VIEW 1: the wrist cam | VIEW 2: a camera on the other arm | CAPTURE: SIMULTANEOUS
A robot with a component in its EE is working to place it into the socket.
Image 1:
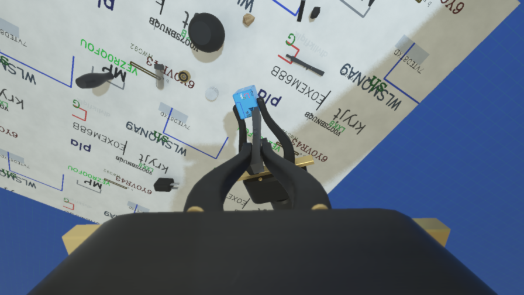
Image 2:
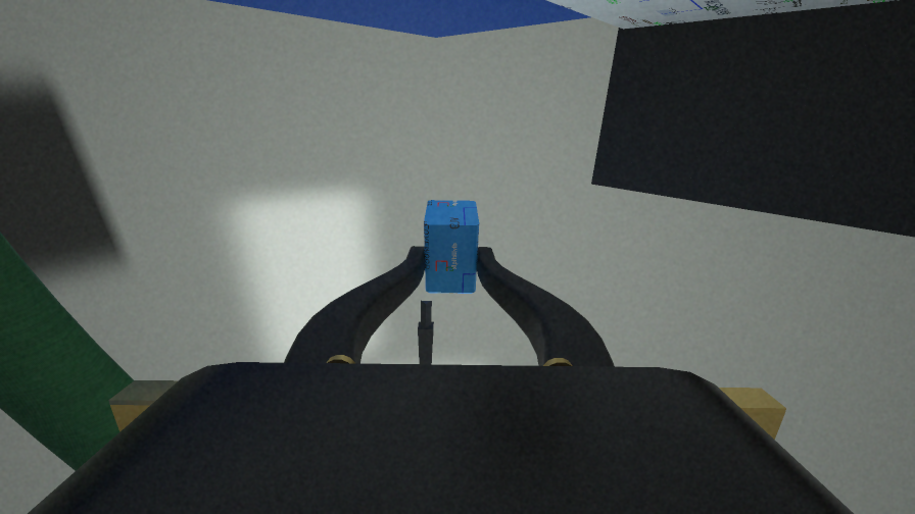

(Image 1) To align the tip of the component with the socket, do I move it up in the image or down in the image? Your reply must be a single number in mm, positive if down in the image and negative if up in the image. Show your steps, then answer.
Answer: Tip at [256, 107], socket at [251, 109]
Gap along the axis ≈ 10.7 mm
Pushed straight in, it lands at [257, 105]
Its miss has a component of 4.0 px up in the image
Scale that way ≈ 0.97 px/mm
Offset = 4.0 / 0.97 = 4.1 mm
Final answer: 4.1

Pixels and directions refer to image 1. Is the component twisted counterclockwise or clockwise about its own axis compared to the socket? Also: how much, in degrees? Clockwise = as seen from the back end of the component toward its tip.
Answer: Hard to tell from this view: probably between 14 deg clockwise and 20 deg counterclockwise. A closer look or another angle would help.

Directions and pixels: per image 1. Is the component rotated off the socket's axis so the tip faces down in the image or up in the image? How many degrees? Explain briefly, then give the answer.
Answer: Tip at [256, 107]
50 mm back along its center line: [256, 138]
If it were straight, that would be at [250, 124]
The difference has a component of 15.5 px down in the image
At about 1.22 px/mm, that's 15.5 / 1.22 = 12.7 mm
Its back end leans asin(12.7 / 50) = 15° that way, so its tip points up in the image
Final answer: 15 deg up

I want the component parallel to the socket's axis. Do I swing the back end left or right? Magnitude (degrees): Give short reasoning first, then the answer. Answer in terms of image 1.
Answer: Tip at [256, 107]
50 mm back along its center line: [256, 138]
If it were straight, that would be at [250, 124]
The difference has a component of 5.8 px right
At about 1.29 px/mm, that's 5.8 / 1.29 = 4.5 mm
Its back end leans asin(4.5 / 50) = 5° that way, so its tip points left
Final answer: 5 deg left
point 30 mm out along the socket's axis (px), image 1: [247, 117]
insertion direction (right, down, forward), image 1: [0.07, -0.43, 0.90]
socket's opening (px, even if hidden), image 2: [441, 284]
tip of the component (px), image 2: [426, 301]
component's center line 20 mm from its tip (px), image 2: [425, 341]
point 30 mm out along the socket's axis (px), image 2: [441, 337]
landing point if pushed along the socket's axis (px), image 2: [425, 281]
